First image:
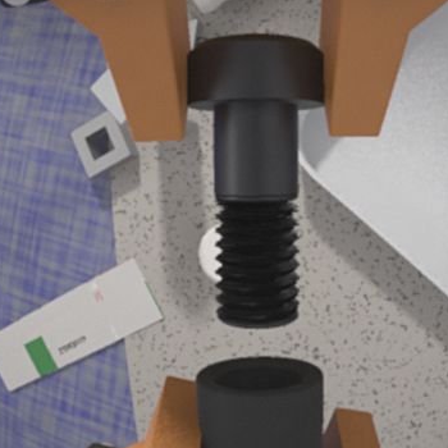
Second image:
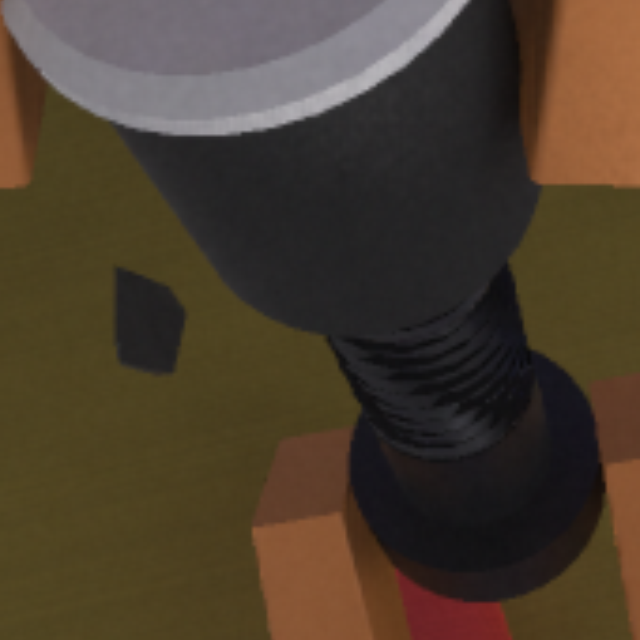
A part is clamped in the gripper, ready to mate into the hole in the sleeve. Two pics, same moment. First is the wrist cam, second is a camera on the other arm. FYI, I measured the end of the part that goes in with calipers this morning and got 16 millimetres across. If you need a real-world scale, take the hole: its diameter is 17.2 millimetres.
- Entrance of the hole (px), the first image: (259, 373)
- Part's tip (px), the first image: (257, 317)
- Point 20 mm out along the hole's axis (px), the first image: (256, 270)
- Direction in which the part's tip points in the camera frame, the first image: [0.01, 0.99, 0.11]
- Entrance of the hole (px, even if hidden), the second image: (366, 174)
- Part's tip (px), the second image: (397, 247)
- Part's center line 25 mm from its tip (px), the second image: (449, 389)
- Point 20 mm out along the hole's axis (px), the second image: (418, 291)
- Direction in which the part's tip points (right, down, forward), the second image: [-0.24, -0.39, -0.89]
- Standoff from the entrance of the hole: 11 mm
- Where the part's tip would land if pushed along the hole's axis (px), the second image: (366, 177)
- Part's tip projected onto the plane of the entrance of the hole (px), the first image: (259, 373)
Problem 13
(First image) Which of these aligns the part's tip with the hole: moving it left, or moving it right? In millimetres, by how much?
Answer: 0 mm
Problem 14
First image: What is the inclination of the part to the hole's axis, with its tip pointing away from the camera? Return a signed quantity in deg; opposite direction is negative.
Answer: 5
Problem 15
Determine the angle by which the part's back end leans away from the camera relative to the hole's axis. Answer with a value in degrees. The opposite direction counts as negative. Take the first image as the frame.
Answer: -5
